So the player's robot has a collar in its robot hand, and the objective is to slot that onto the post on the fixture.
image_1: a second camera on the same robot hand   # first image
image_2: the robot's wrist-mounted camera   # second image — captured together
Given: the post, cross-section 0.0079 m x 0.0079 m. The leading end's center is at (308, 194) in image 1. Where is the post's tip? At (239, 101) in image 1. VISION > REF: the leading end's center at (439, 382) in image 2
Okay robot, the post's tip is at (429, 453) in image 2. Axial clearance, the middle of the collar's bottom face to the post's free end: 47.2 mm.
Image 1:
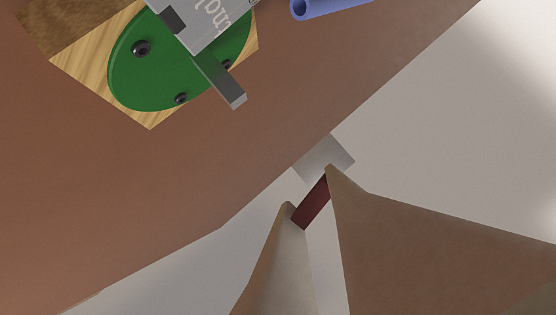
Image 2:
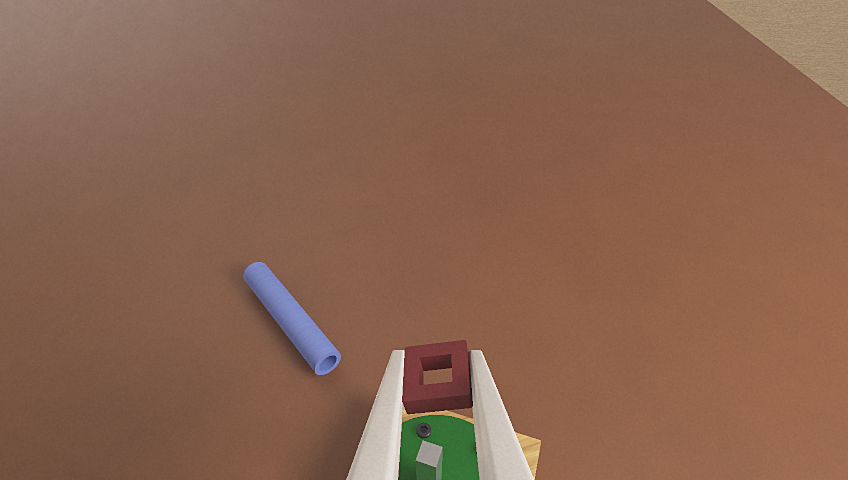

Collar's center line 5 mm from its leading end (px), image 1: (318, 202)
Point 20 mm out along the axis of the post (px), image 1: (269, 137)
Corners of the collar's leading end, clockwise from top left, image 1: (324, 172), (322, 178), (289, 219), (296, 207)
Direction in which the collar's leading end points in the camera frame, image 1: [-0.78, -0.62, 0.11]
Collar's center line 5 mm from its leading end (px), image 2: (436, 372)
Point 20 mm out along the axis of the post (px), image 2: (429, 427)
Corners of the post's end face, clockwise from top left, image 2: (422, 440), (442, 447), (436, 467), (415, 460)
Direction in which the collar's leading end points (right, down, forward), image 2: [0.18, 0.78, 0.59]
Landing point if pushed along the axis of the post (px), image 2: (437, 453)
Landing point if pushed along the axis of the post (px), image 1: (234, 106)
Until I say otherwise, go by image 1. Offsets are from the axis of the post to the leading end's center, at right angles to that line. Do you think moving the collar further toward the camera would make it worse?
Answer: No
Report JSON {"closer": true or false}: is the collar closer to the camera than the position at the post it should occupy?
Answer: {"closer": false}
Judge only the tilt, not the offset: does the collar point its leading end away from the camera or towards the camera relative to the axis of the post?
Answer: Towards
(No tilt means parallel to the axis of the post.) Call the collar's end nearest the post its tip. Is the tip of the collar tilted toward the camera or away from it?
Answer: toward
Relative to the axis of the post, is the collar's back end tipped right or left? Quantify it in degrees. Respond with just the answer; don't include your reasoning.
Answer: 11 degrees right
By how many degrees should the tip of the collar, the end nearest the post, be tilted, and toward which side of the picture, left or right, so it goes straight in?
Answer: 11° to the right
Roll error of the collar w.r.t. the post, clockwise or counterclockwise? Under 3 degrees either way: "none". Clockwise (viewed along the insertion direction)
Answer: Counterclockwise
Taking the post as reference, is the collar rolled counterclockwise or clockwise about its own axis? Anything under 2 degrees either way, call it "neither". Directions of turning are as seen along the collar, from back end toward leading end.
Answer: Counterclockwise
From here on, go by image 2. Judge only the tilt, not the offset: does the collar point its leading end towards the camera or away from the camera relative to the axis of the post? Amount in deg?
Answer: 4 degrees towards
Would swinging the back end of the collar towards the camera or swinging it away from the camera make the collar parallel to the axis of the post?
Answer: Towards
